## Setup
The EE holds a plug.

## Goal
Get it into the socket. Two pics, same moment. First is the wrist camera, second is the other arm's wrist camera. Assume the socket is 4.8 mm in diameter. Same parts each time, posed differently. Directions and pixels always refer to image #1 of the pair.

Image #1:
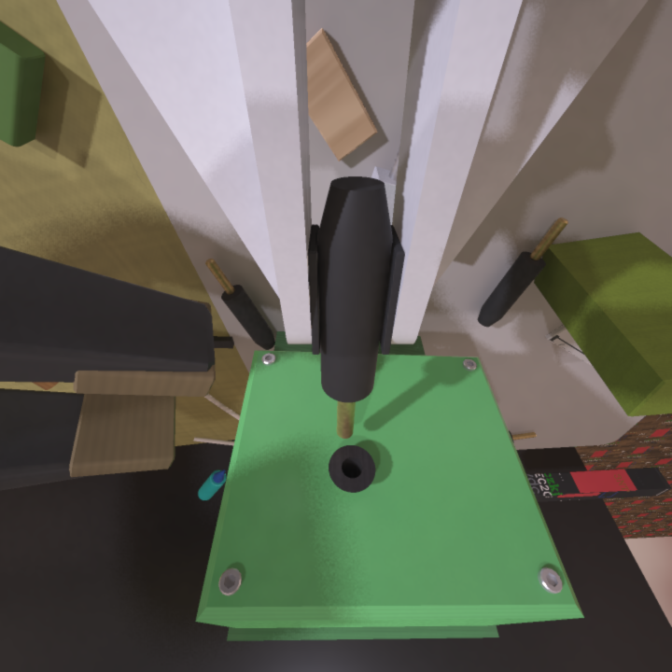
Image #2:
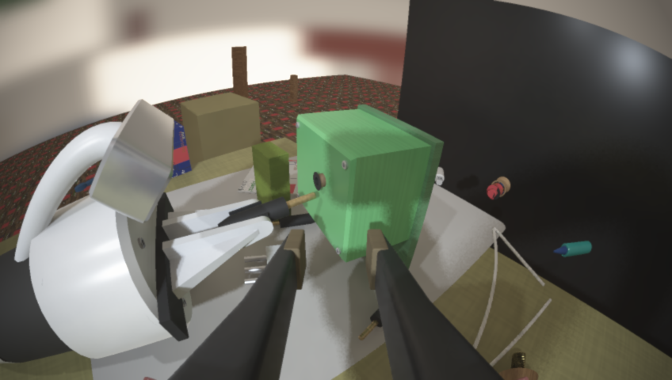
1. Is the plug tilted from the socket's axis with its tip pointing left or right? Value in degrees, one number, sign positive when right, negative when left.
4
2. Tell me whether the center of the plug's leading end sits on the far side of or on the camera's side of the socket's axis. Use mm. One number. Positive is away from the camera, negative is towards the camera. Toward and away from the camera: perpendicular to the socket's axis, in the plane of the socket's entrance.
7.2
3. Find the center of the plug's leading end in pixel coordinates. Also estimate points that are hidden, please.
[344, 432]
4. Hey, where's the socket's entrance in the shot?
[352, 467]
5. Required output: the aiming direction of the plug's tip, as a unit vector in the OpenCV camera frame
[-0.01, 0.77, 0.64]

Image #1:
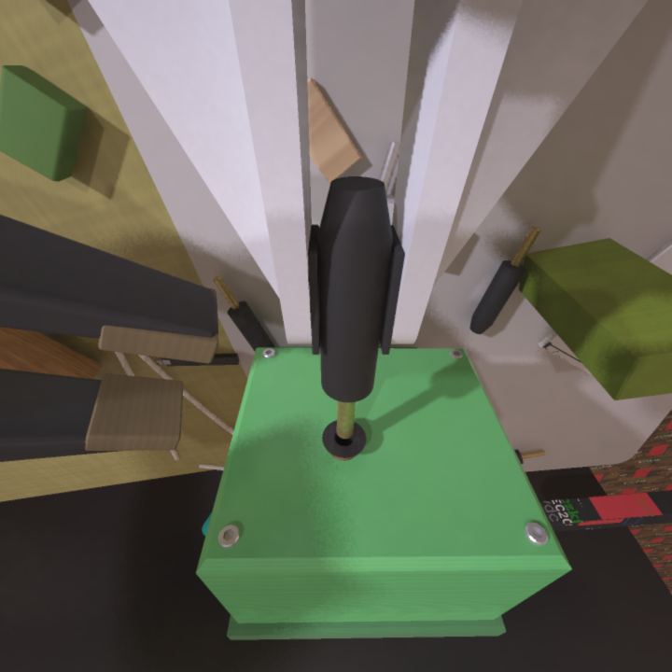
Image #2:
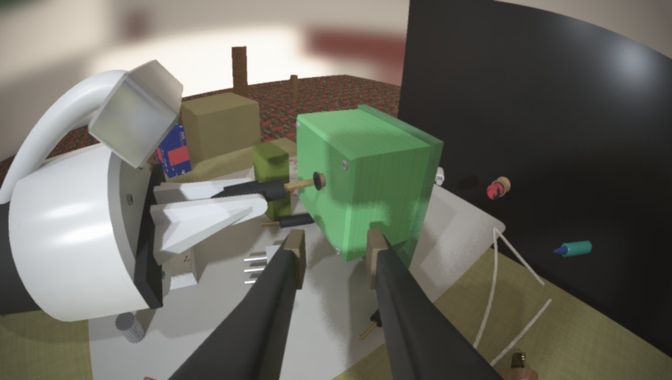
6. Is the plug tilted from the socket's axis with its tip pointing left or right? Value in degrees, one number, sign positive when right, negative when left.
0
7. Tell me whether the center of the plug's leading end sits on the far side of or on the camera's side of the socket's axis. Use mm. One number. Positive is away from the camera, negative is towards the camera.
0.1
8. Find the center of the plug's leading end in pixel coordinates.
[344, 432]
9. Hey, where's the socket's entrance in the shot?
[344, 437]
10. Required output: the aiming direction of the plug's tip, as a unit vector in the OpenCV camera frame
[-0.01, 0.77, 0.64]

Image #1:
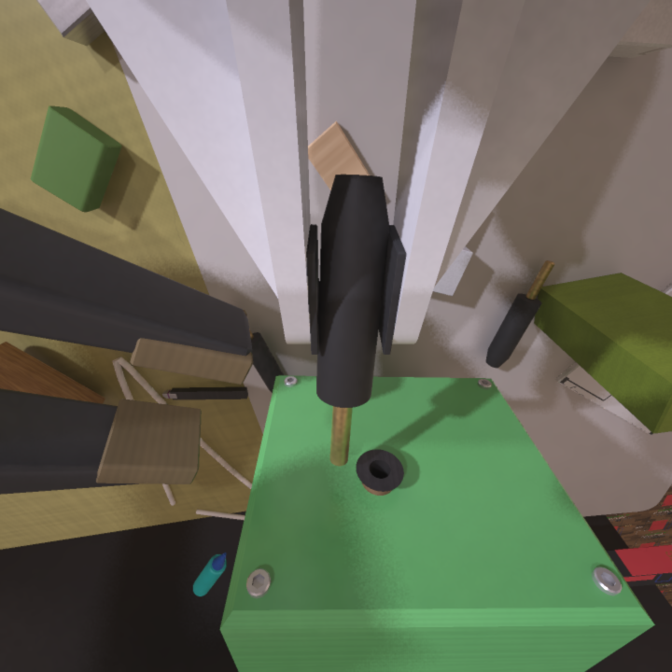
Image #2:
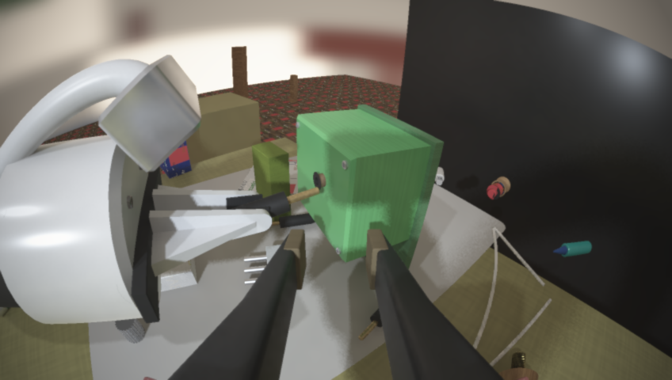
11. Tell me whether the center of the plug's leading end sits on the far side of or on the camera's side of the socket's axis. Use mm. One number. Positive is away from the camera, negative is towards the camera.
-1.7
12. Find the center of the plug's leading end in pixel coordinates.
[338, 461]
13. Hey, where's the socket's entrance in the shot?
[379, 469]
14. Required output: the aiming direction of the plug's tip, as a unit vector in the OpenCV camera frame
[-0.05, 0.91, 0.40]

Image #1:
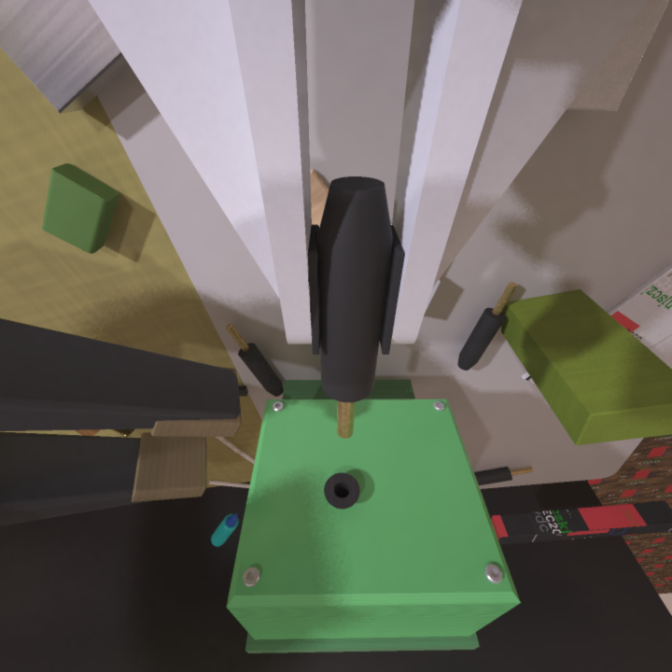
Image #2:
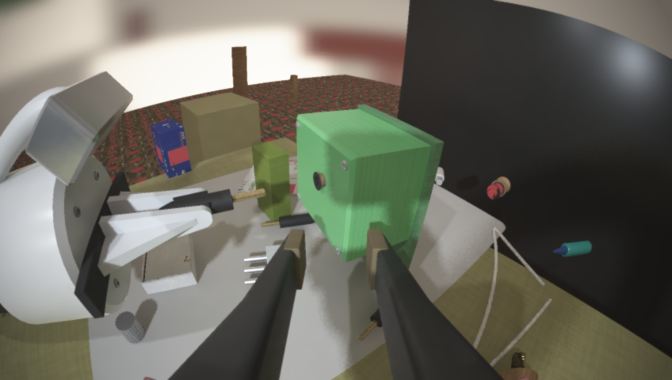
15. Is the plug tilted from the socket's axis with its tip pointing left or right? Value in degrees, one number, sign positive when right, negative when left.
0
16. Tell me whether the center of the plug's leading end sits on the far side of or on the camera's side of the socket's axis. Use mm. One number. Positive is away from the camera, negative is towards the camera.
0.0
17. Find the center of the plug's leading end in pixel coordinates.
[344, 432]
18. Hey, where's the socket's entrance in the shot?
[341, 490]
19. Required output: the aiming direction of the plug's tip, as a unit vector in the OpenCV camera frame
[-0.01, 0.77, 0.64]

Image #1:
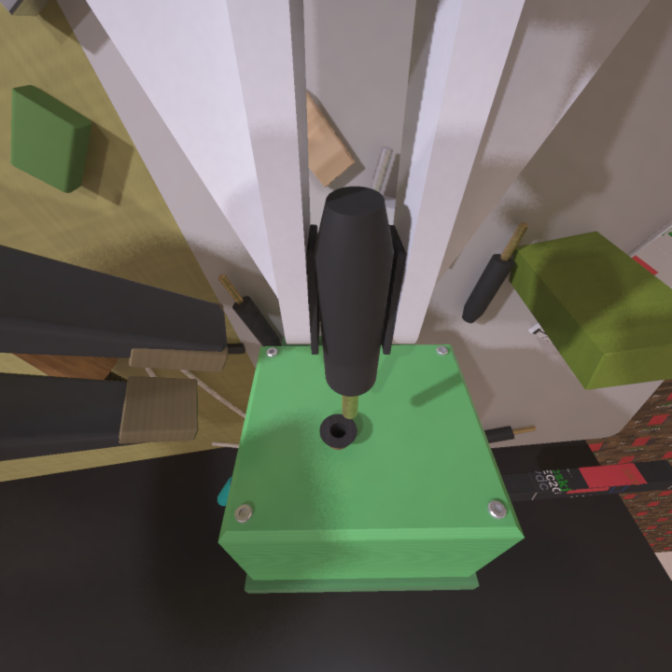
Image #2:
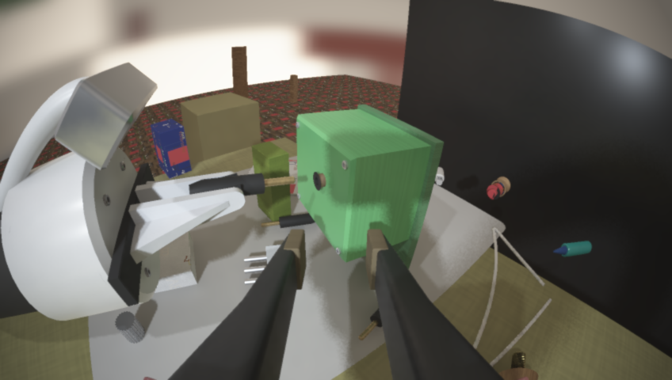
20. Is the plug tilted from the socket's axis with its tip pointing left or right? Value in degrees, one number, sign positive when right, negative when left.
1
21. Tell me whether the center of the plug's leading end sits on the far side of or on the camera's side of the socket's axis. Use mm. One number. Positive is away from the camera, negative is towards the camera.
-1.9
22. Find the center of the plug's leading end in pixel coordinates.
[349, 412]
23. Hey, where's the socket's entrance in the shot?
[338, 430]
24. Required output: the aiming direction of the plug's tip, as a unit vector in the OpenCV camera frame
[0.02, 0.64, 0.77]
